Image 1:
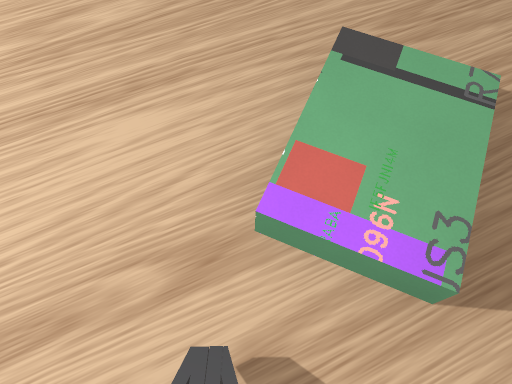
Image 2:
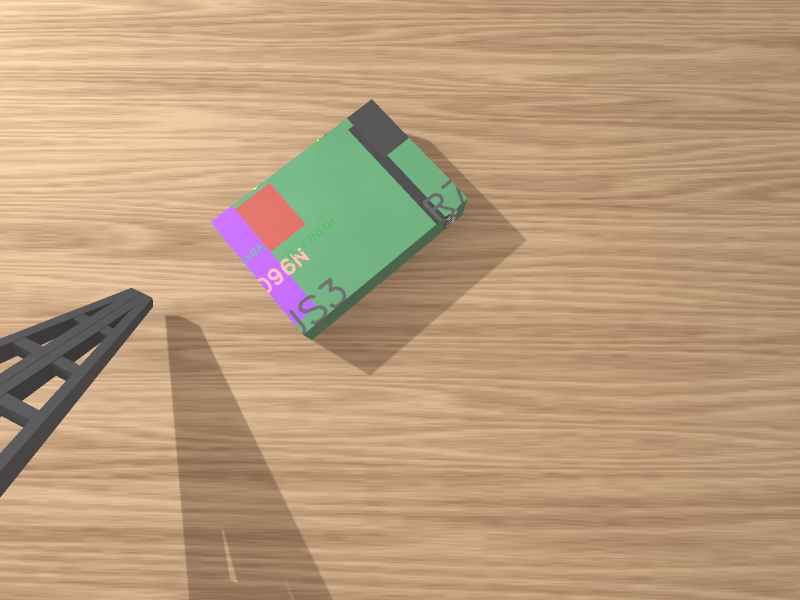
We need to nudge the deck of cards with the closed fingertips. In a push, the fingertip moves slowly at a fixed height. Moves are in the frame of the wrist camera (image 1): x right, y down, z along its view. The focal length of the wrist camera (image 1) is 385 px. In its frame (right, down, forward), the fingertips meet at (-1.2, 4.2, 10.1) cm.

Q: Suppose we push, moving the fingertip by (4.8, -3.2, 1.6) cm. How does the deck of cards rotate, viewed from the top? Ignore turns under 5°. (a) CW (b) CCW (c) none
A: b
